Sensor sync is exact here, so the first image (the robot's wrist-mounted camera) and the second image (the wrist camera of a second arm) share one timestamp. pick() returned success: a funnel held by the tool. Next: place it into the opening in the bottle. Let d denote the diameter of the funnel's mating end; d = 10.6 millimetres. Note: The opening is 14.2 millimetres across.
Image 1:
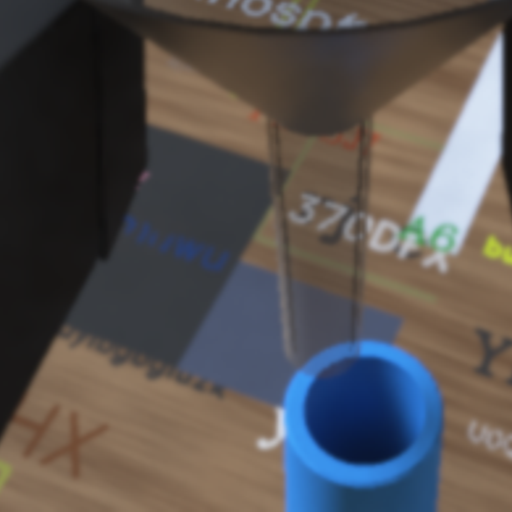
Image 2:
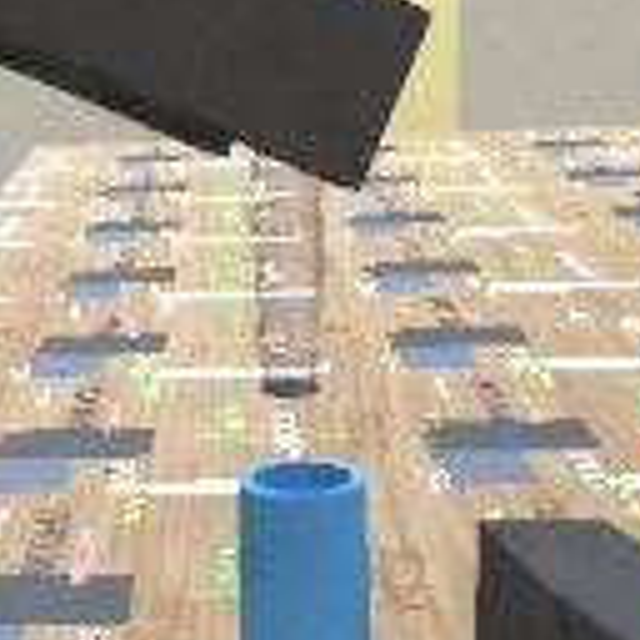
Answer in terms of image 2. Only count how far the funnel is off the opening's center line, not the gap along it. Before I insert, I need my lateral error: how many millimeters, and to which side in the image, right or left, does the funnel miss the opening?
1.5 mm, left
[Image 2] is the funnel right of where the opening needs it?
no
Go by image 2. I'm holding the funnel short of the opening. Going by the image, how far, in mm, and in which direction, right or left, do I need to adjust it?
1.5 mm, right
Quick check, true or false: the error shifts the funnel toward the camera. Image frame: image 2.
False
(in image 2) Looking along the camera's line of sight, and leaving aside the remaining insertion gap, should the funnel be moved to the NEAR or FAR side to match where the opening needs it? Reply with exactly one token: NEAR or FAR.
NEAR
